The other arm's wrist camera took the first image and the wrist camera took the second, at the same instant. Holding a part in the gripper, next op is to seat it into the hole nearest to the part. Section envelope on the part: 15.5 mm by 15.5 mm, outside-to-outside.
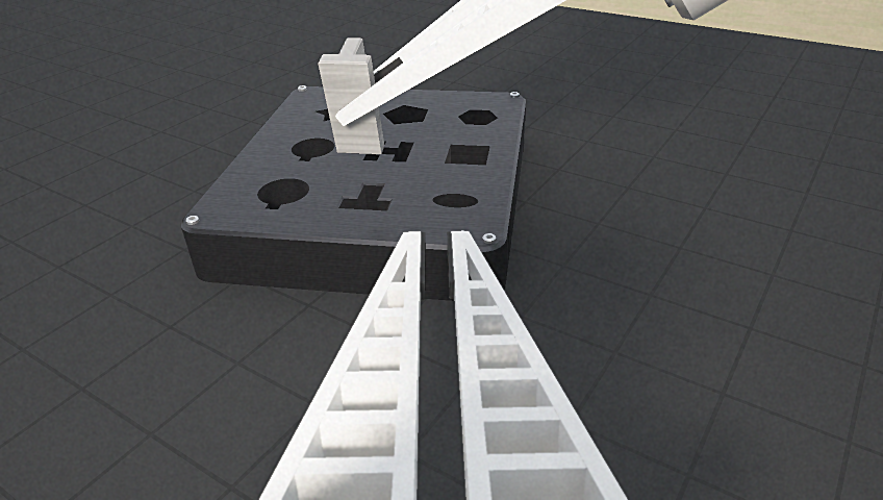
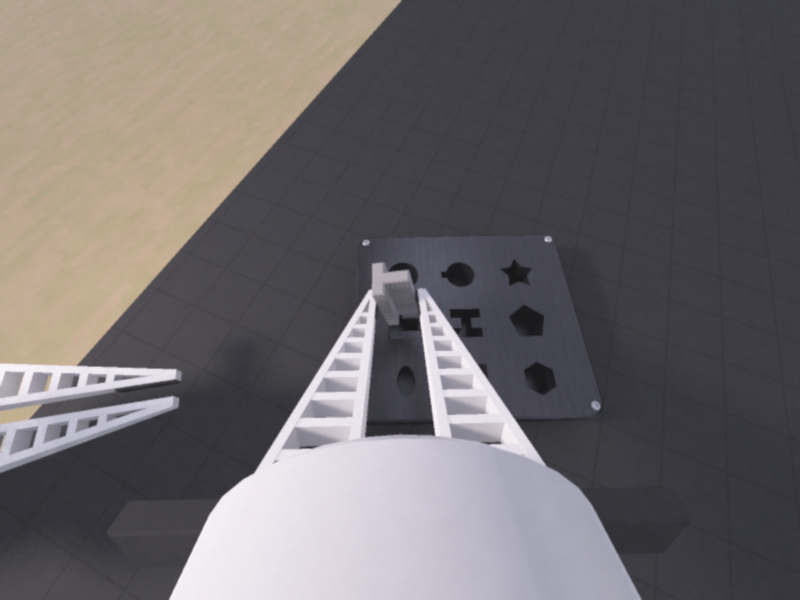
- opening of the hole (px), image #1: [367, 195]
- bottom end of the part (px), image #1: [364, 141]
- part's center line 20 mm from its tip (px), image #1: [355, 91]
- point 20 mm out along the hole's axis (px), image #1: [362, 146]
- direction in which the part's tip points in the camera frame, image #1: [0.06, 0.70, 0.71]
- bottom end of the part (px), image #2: [404, 310]
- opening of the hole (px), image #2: [404, 324]
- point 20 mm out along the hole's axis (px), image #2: [404, 310]
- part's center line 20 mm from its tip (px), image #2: [396, 292]
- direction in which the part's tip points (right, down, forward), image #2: [0.17, 0.43, 0.89]
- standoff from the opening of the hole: 22.3 mm
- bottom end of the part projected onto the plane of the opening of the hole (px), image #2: [403, 326]
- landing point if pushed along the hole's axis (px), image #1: [370, 196]
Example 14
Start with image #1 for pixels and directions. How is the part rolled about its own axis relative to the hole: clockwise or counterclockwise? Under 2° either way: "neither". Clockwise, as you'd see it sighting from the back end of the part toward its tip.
neither
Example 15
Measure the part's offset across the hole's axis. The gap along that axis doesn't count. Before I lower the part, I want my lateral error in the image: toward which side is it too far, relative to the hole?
The right.
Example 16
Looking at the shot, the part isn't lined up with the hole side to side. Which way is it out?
Right
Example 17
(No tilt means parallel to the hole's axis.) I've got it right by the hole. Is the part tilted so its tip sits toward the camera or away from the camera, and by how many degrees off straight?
Tip away from the camera, 9°
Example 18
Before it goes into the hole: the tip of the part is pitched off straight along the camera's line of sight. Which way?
Away from the lens
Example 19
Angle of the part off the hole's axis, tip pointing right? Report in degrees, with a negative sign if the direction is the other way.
3
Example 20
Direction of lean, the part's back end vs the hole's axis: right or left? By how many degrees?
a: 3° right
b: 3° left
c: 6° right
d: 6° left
b
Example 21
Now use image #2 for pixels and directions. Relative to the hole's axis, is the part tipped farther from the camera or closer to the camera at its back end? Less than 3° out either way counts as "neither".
neither
